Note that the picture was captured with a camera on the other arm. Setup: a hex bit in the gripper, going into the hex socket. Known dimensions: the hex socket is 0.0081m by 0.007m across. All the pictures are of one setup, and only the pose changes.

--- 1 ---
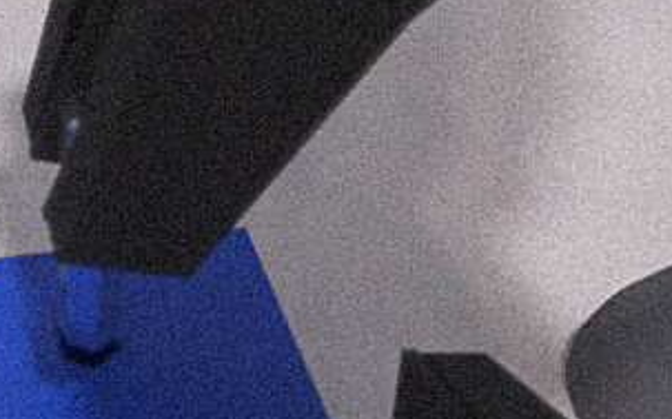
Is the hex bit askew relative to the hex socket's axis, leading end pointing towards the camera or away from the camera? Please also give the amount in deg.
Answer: 0°
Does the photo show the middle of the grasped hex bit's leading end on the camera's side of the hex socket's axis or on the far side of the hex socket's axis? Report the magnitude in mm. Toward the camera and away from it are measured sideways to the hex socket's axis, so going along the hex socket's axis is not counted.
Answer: 0.0 mm
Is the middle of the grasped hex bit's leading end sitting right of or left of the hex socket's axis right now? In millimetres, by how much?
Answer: 0.0 mm
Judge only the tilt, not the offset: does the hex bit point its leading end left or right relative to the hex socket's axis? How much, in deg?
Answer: 0°

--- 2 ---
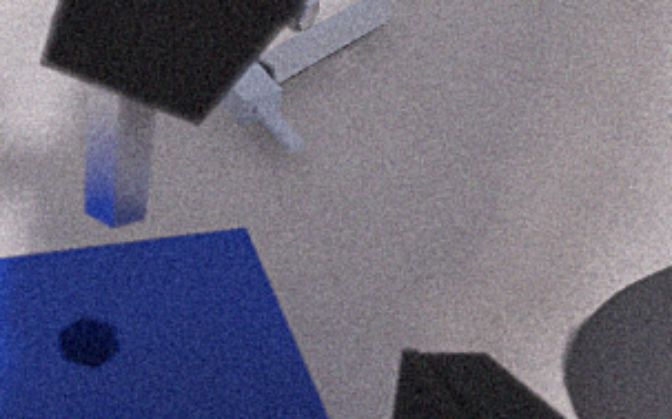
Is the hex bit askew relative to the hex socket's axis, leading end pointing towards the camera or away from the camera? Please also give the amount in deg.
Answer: 1° towards
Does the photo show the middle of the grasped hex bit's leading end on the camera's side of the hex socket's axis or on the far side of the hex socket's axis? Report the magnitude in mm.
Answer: 0.6 mm to the far side
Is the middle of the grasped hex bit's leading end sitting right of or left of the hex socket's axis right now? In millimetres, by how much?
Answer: 2.4 mm right
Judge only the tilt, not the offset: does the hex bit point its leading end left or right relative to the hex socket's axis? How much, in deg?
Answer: 0°

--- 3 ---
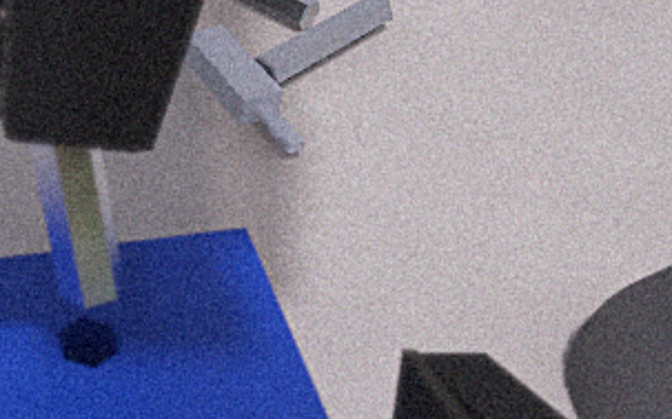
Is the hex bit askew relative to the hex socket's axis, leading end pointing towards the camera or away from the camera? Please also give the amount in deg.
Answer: 15° towards
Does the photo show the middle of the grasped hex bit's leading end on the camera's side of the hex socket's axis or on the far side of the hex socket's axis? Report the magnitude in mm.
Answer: 1.4 mm to the camera's side
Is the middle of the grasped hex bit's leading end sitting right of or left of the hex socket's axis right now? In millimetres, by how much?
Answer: 0.3 mm right
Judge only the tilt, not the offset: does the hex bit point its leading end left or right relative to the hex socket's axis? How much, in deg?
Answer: 11° right

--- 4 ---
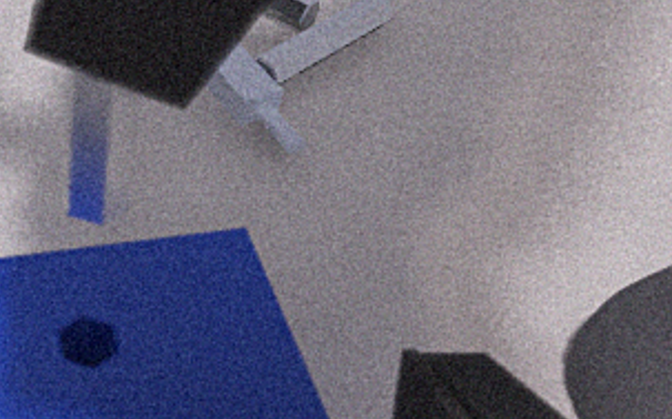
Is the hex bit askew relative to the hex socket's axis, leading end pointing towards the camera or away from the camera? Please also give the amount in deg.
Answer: 3° towards
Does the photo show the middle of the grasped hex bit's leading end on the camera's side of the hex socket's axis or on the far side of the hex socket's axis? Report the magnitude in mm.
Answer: 0.0 mm
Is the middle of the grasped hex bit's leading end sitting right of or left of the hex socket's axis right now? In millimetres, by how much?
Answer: 0.0 mm
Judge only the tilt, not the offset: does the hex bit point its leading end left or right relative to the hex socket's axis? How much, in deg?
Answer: 1° left
